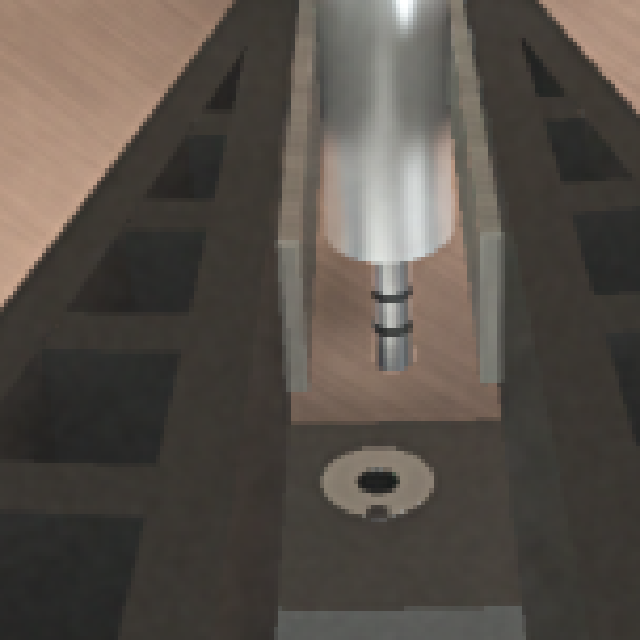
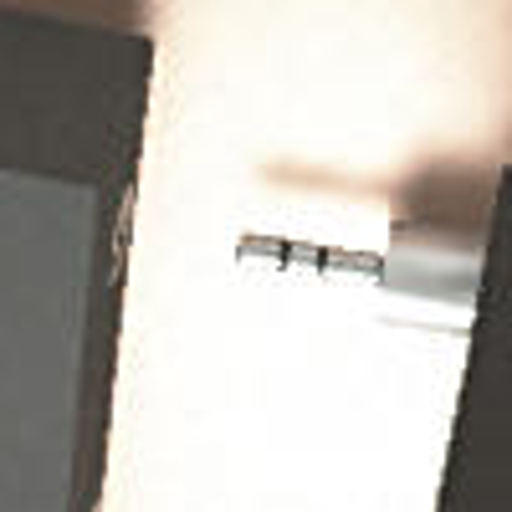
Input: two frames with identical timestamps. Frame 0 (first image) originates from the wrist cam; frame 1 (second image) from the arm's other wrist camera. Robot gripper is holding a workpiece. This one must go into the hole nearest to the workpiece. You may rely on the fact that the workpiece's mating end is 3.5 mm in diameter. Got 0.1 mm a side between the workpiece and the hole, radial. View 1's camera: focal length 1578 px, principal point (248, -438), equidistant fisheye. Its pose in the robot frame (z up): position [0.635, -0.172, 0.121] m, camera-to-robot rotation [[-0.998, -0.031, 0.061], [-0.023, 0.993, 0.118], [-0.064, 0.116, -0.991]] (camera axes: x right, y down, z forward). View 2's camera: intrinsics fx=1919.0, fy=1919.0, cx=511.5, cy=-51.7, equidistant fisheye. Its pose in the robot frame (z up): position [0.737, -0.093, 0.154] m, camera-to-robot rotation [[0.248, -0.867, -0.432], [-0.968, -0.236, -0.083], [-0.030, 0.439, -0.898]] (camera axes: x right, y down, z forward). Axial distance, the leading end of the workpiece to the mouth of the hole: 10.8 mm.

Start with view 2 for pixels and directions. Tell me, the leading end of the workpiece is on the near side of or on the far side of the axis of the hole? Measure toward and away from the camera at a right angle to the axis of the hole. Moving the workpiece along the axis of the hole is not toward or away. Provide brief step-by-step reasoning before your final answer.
View 2: tip at (237, 247), hole at (120, 234)
View 1: tip at (393, 364), hole at (377, 481)
Let g be the gap along the axis, d the offset away from view 2's camera, and s the offset downward in view 2
s ≈ -1.0 mm
In view 2 it looks 11.1 mm out along the axis: 0.99 g + 0.11 d = 11.1
In view 1 it looks 1.2 mm across the axis (right is positive): 0.58 d + 0.81 s = 1.2
Solving: g = 10.8 mm, d = 3.5 mm
So: Far side
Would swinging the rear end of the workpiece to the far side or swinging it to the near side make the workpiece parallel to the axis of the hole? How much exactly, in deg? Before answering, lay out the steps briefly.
If it were straight, the workpiece would be seen about 87° from end-on
It's seen about 86° from end-on
Its rear end leans 87 - 86 = 1° to the near side, so its tip points to the far side
So: 1° to the far side
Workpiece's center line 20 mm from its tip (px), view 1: (387, 168)
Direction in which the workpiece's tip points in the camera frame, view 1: [0.06, 0.99, 0.11]
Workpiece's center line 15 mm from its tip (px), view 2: (392, 272)
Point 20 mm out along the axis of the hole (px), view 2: (330, 276)
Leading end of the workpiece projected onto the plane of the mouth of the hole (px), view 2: (126, 225)
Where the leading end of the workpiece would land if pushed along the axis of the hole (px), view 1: (391, 457)
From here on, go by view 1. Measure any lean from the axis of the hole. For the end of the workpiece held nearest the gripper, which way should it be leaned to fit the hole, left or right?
right
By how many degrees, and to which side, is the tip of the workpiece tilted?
2° to the right
